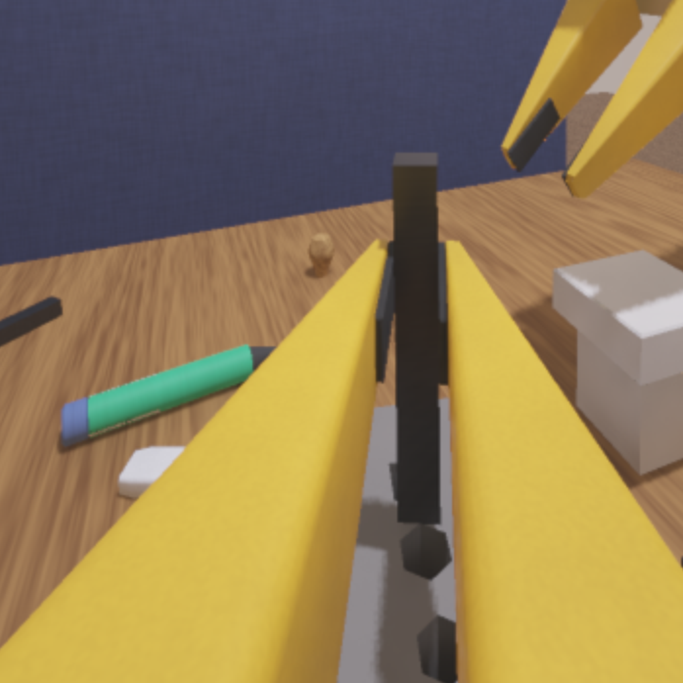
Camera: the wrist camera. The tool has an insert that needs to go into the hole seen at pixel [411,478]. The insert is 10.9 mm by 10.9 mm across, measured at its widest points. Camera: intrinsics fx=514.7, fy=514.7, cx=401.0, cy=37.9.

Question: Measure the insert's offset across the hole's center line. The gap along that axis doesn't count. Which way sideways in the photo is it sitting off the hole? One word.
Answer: right

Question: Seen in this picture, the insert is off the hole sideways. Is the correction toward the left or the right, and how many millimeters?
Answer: Toward the left, 2.2 mm

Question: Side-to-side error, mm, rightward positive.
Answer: 2.2 mm

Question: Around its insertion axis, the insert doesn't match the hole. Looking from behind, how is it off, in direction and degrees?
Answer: Clockwise by 13°

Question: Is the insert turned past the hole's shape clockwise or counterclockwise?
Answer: clockwise

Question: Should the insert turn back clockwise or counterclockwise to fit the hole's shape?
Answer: counterclockwise

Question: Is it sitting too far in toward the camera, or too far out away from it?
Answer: Too far in toward the camera

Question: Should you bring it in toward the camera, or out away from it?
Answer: Out away from it
